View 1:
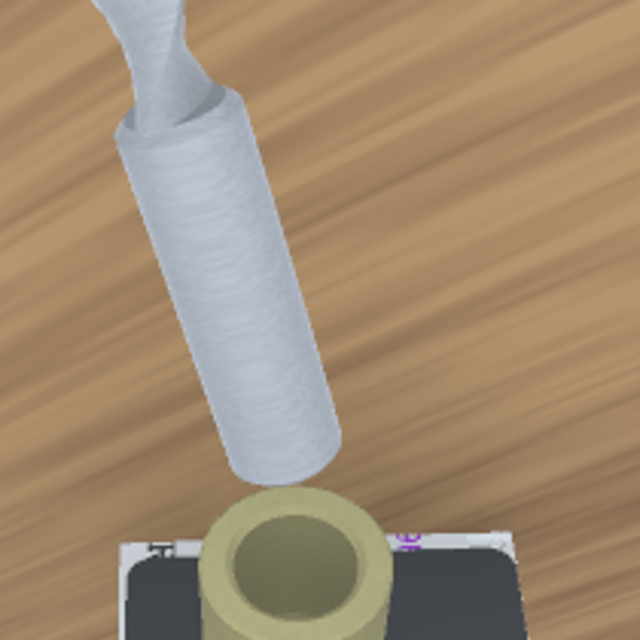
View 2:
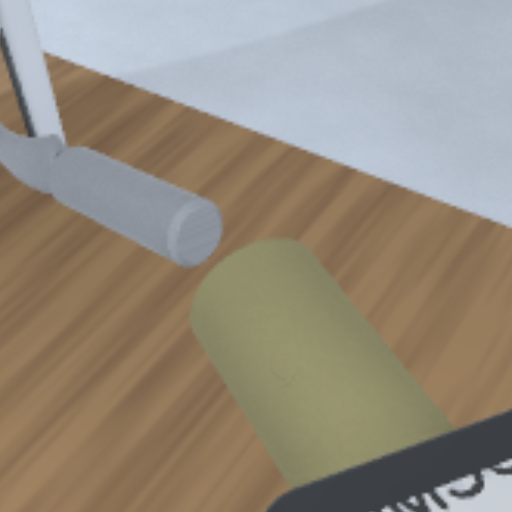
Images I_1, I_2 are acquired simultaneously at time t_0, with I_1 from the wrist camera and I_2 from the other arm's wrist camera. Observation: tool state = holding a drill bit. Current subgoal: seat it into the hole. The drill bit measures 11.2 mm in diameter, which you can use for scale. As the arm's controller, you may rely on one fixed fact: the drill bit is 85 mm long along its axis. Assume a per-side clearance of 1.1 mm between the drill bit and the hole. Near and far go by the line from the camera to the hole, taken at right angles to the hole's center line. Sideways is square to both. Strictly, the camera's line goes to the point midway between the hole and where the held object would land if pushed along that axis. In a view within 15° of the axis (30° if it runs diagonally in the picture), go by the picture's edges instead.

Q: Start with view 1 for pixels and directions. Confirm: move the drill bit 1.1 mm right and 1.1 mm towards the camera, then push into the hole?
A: No. Swing the drill bit's rear end 15° right and 14° towards the camera, pivoting on its leading end. Then make that move, and push it straight in.
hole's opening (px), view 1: (296, 561)
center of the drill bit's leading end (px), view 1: (288, 456)
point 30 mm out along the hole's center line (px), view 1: (302, 374)
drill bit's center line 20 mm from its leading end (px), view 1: (233, 284)
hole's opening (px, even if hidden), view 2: (253, 294)
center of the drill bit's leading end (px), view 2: (199, 235)
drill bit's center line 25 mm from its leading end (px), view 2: (111, 193)
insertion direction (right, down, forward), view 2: [0.41, 0.59, -0.69]
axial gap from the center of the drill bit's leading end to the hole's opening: 16.6 mm
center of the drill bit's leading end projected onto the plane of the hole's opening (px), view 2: (246, 302)
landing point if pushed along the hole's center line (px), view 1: (286, 552)
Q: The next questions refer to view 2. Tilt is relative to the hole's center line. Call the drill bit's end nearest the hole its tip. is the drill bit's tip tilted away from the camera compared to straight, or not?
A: no
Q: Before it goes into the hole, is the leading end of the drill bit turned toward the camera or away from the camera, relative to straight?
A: toward
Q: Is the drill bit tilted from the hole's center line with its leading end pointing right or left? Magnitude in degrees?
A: 20° right
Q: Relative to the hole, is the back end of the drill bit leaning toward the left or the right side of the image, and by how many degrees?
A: Toward the left side, 20 degrees
